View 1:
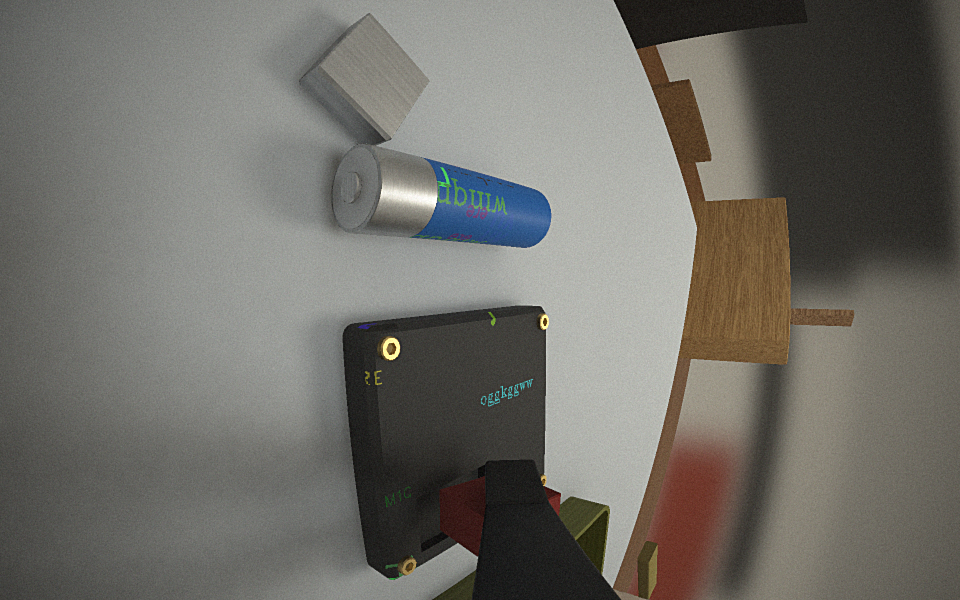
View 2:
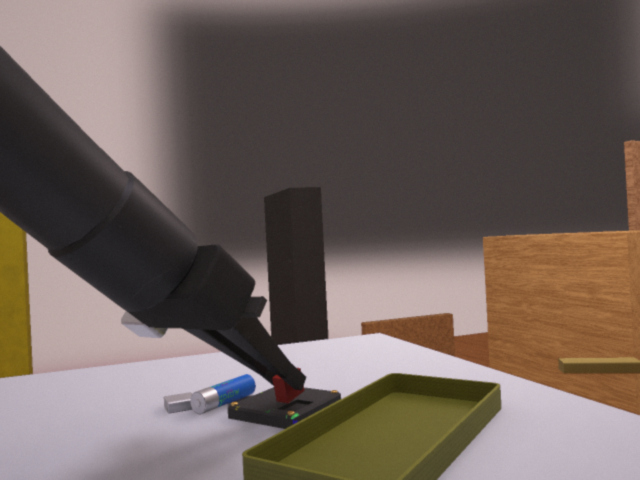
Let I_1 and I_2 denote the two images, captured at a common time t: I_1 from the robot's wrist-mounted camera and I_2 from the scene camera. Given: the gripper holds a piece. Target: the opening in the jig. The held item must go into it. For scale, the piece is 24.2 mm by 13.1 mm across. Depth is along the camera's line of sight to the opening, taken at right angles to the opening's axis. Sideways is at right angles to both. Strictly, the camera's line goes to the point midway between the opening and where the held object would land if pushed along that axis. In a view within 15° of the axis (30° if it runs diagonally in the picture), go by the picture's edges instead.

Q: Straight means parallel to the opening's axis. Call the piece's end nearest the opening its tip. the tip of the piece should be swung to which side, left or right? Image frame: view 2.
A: left

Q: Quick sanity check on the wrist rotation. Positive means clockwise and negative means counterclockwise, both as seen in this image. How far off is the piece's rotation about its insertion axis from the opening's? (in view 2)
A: 3.0°

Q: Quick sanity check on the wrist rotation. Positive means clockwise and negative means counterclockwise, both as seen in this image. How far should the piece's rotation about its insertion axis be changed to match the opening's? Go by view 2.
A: -3.0°

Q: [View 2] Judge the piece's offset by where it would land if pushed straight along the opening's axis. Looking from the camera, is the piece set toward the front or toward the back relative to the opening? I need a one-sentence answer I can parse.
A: It is set toward the back.

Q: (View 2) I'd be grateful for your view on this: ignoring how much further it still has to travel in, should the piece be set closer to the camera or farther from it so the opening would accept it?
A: closer

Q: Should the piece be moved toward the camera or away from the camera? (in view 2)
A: toward the camera

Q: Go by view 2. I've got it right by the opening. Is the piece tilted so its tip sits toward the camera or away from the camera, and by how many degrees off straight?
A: Tip away from the camera, 9.3°

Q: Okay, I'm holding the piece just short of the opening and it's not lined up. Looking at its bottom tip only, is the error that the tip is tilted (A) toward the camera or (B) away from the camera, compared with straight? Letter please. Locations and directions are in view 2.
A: B

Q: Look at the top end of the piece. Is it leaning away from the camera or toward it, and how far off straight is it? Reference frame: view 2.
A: Toward the camera, 9.3 degrees

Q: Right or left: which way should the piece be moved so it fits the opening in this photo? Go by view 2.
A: right
